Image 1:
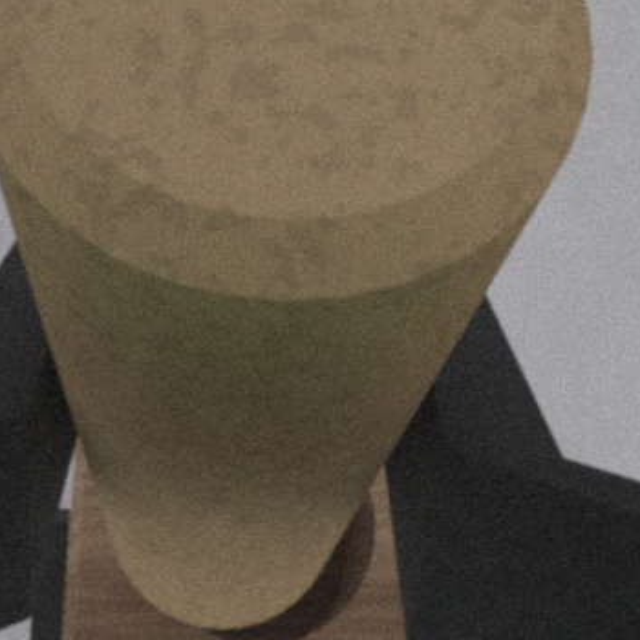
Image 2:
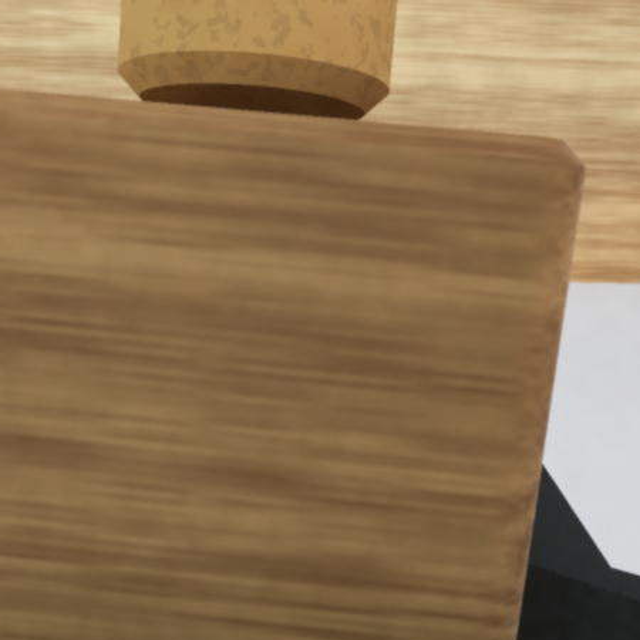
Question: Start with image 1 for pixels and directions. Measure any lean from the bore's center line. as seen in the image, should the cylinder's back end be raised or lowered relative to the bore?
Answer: it should be lowered.
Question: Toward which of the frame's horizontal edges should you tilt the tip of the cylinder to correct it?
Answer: Toward the top edge
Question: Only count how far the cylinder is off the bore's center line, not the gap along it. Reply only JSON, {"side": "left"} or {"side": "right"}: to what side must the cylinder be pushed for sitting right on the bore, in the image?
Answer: {"side": "right"}
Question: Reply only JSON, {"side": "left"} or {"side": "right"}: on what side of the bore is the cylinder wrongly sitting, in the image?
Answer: {"side": "left"}
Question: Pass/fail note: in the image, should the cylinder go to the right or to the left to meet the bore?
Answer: To the right
